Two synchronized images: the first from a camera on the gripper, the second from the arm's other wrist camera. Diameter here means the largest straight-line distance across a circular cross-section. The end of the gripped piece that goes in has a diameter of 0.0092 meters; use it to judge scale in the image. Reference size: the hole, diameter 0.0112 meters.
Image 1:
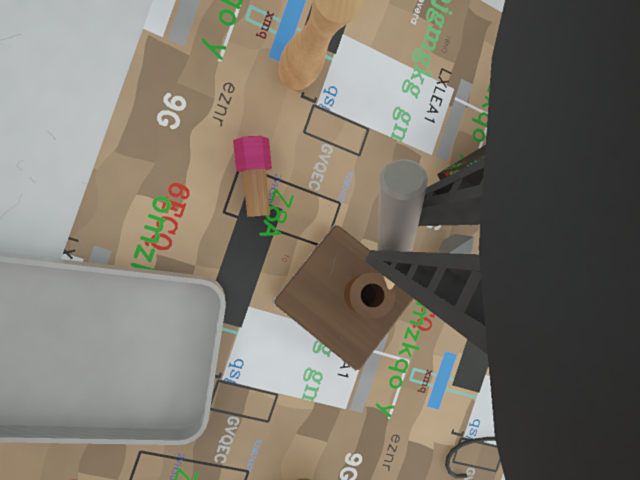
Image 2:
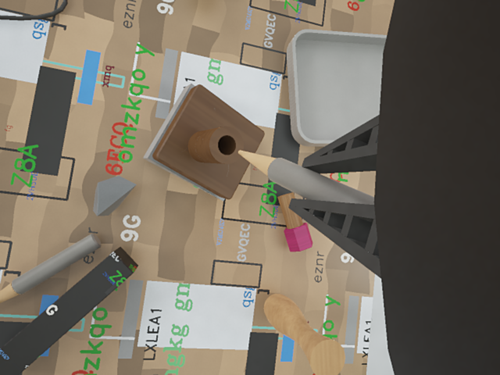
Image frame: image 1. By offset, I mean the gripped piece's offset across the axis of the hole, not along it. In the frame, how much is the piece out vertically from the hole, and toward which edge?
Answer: 4 mm, toward the top edge
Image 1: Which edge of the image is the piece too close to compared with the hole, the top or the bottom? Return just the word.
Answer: top
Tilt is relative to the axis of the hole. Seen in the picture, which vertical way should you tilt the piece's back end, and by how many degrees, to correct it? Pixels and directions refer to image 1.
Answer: Down, 17°
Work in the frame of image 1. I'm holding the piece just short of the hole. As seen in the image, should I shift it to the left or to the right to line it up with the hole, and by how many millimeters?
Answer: To the left, 4 mm
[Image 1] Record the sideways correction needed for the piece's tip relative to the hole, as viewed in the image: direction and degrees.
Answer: Left, 7°
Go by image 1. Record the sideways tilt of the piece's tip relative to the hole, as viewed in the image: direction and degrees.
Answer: Right, 7°
